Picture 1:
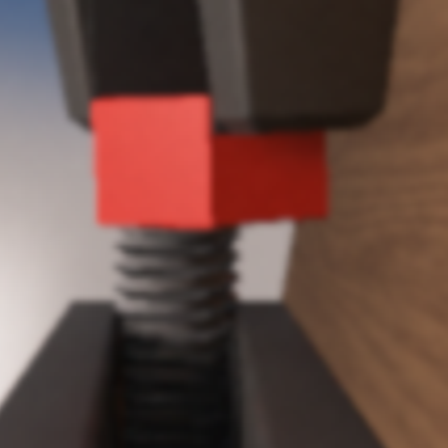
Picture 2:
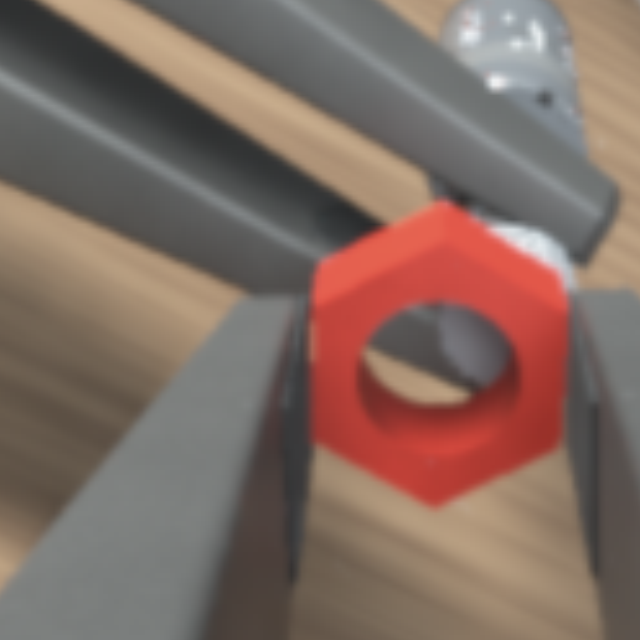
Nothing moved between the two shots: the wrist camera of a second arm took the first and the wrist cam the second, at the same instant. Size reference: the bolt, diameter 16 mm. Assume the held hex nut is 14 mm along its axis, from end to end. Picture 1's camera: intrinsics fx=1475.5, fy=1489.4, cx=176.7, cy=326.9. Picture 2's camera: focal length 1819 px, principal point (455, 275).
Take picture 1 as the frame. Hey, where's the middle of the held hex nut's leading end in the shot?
(213, 216)
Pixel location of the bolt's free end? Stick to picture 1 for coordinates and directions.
(177, 217)
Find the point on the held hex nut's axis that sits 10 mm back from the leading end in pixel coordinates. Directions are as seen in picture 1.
(211, 128)
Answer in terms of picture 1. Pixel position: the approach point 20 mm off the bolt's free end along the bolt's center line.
(179, 46)
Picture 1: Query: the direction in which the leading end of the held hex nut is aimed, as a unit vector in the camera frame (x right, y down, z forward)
[0.03, 0.99, 0.16]
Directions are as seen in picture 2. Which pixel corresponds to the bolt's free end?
(506, 324)
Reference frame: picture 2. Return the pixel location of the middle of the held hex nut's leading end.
(437, 331)
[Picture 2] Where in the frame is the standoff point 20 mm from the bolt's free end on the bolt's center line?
(506, 399)
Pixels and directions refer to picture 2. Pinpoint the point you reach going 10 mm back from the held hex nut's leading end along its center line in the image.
(438, 365)
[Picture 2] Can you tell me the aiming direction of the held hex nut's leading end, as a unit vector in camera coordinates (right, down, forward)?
[-0.02, -0.32, 0.95]
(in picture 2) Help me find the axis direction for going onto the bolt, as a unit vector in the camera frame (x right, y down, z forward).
[0.02, -0.34, 0.94]
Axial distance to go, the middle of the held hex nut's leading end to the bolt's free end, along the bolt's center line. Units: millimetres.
1 mm
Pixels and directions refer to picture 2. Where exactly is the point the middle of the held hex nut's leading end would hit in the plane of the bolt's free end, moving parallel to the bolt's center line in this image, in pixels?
(437, 328)
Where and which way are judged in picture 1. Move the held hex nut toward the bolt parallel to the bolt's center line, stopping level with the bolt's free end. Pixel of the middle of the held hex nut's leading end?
(213, 224)
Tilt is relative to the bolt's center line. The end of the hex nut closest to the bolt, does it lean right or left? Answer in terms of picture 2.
It leans left.
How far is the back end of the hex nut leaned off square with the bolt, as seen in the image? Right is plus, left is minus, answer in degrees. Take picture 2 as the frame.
2°
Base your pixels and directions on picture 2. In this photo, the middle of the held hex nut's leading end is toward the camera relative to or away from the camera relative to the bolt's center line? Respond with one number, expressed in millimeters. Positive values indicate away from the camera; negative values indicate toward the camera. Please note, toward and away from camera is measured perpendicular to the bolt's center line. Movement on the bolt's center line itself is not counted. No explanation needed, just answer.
+1
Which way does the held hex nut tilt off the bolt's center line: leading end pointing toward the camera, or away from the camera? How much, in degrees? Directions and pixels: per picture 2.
away, 1°
